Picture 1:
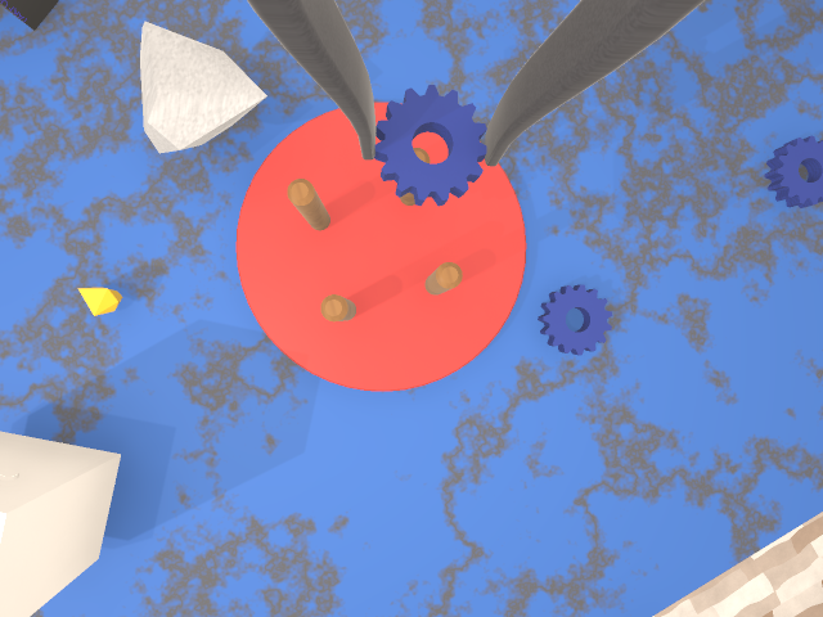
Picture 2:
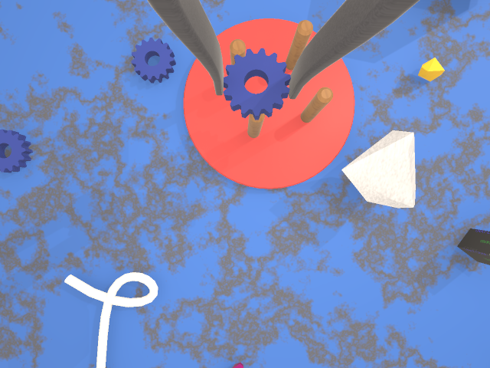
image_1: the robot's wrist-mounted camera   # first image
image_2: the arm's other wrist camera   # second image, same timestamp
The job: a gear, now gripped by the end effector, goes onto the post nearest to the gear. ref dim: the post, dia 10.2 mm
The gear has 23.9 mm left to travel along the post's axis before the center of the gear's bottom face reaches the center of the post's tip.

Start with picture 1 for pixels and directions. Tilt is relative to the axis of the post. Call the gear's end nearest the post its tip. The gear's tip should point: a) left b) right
b
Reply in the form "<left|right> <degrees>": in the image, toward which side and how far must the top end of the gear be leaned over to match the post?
left 3.6
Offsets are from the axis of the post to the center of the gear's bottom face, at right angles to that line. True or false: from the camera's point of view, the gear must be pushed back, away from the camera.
True
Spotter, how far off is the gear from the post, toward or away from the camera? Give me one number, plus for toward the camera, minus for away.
+5.7 mm
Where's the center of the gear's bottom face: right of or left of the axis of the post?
Right
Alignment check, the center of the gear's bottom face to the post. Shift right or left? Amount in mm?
Left, 3.5 mm
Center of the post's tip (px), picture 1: (416, 159)
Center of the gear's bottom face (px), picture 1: (428, 151)
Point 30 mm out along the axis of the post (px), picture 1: (423, 123)
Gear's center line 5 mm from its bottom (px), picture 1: (431, 146)
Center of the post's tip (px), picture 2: (257, 113)
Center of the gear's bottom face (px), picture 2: (256, 87)
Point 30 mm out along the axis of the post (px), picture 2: (261, 95)
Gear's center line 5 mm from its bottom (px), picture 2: (256, 83)
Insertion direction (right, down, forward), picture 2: [0.00, 0.02, 1.00]
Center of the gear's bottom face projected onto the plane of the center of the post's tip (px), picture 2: (254, 103)
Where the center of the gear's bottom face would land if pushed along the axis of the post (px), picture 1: (422, 176)
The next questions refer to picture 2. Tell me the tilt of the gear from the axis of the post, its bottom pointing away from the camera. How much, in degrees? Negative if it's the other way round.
-0.7
